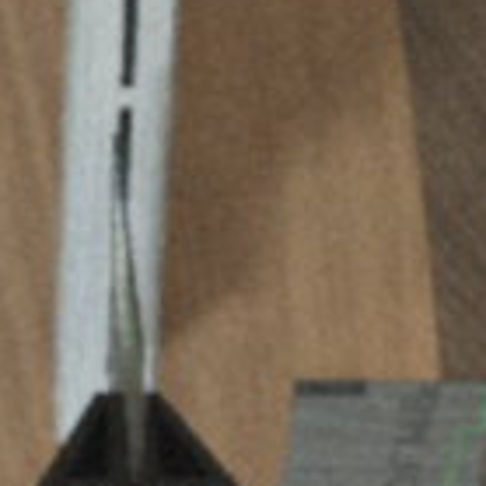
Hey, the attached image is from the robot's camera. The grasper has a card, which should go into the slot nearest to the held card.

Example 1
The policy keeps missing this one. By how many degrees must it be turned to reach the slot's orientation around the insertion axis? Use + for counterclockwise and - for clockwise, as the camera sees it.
-2°

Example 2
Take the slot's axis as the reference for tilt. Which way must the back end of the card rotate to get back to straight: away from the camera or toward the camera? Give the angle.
Toward the camera, 3°

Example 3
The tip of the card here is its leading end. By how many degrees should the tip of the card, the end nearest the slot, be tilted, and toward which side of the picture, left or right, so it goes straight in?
2° to the left

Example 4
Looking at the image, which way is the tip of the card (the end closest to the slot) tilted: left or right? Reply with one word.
right

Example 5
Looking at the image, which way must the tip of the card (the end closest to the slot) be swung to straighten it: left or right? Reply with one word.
left

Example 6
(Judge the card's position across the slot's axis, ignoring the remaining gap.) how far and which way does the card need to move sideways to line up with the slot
2.3 mm right
